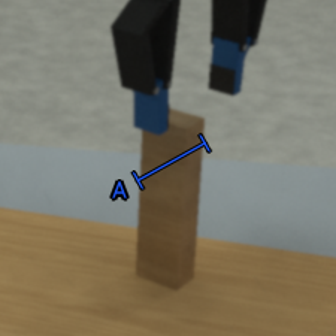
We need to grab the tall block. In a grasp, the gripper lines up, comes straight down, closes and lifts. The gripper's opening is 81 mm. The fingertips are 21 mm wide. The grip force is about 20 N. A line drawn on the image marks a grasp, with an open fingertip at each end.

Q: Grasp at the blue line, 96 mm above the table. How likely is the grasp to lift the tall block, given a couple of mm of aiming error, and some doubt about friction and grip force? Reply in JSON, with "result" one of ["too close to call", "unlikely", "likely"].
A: {"result": "likely"}
